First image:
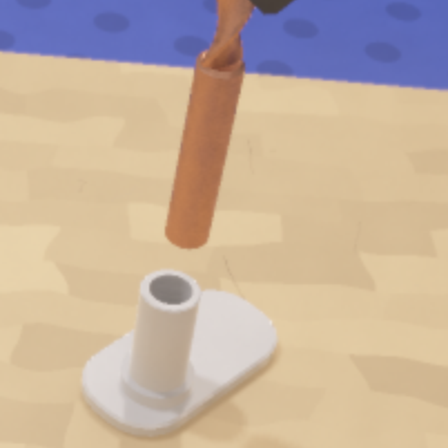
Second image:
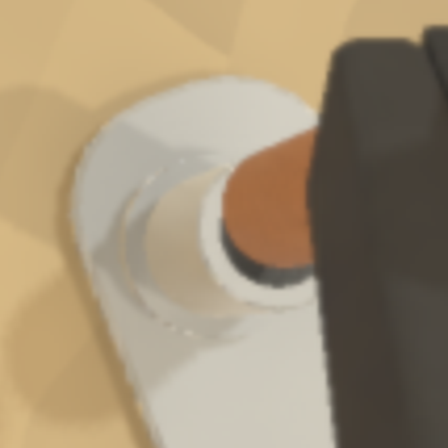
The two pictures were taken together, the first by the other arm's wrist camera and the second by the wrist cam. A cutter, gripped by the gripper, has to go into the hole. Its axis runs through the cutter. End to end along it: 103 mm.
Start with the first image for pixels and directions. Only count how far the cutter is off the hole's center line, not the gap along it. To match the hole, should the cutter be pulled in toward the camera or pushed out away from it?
Pushed out
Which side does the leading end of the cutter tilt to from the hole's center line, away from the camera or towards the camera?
Away
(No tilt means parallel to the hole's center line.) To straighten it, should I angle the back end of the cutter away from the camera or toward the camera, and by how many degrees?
Away from the camera, 2 degrees
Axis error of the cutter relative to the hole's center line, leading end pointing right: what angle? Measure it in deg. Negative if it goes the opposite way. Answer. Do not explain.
-1
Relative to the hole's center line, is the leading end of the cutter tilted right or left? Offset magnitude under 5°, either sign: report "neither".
neither
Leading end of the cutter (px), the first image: (186, 236)
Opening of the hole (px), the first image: (170, 289)
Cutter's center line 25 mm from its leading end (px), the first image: (204, 146)
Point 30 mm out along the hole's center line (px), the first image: (187, 186)
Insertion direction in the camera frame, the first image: [-0.07, 0.72, 0.69]
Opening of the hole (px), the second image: (276, 231)
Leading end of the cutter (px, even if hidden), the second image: (279, 207)
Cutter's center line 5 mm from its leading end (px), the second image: (291, 204)
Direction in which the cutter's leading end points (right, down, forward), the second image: [0.04, 0.15, 0.99]
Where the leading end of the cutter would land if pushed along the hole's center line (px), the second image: (230, 221)
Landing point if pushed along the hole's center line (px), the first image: (175, 301)
